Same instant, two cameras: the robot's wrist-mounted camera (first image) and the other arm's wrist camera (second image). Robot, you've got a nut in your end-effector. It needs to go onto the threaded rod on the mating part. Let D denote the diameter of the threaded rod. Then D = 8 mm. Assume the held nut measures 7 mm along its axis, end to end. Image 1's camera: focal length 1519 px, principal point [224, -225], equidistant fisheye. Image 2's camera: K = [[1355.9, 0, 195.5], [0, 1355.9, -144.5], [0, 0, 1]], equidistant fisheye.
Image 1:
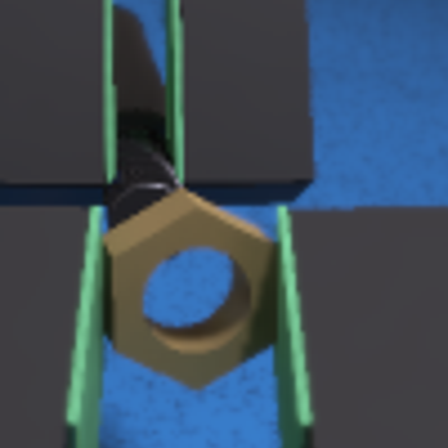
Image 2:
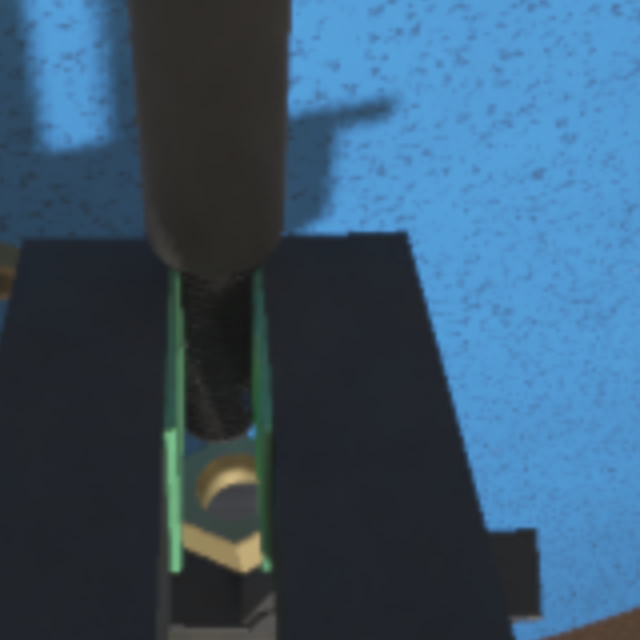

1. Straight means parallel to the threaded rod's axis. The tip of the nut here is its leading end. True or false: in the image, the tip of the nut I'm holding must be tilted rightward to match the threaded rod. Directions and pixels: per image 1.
True

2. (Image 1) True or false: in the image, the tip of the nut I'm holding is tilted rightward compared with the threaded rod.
False

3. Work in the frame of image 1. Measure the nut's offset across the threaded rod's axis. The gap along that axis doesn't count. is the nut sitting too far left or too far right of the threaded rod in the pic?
too far right

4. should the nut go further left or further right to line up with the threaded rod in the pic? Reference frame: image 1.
further left
